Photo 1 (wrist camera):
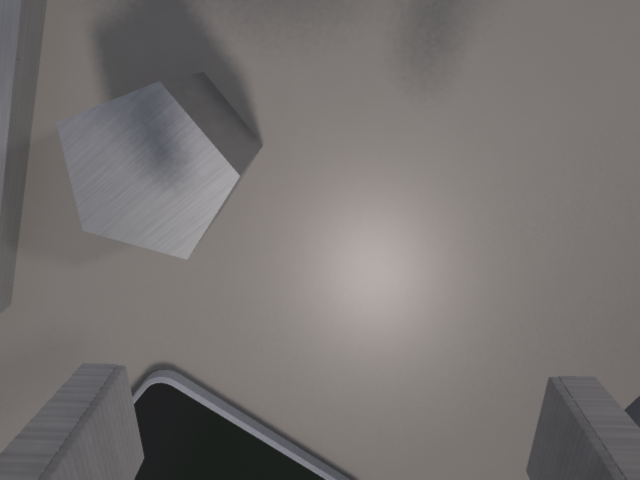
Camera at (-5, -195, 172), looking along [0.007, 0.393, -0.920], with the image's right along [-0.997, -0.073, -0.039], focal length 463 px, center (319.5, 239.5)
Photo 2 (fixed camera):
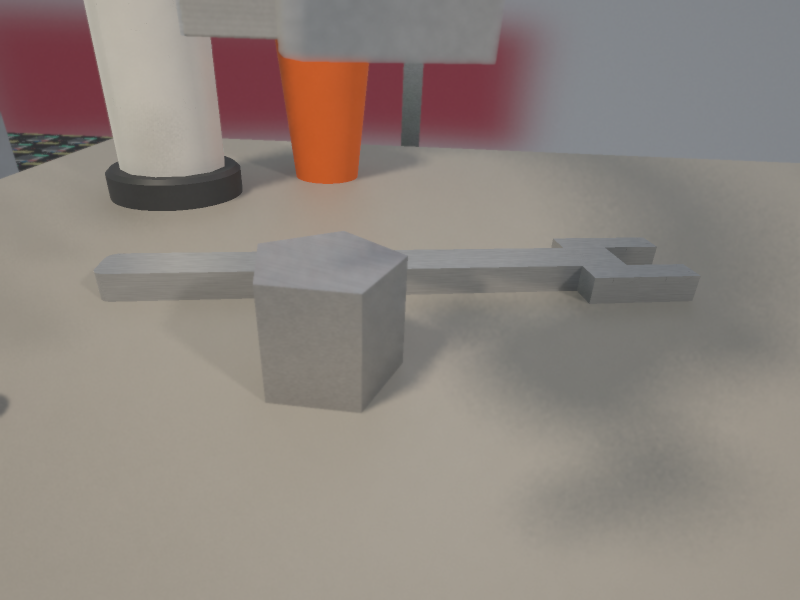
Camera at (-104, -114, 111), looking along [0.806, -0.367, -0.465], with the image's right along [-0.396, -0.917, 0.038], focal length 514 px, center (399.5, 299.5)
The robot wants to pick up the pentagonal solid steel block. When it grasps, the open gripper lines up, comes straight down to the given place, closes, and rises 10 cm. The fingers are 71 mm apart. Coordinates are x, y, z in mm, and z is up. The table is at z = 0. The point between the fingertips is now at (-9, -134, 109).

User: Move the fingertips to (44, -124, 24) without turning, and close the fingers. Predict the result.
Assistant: A finger catches its edge, and pushes it aside.

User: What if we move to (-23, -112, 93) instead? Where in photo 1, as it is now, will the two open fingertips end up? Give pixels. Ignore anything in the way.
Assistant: (233, 440) and (547, 450)

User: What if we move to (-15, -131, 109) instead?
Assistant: (168, 428) and (563, 440)

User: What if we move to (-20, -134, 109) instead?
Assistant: (196, 418) and (597, 430)
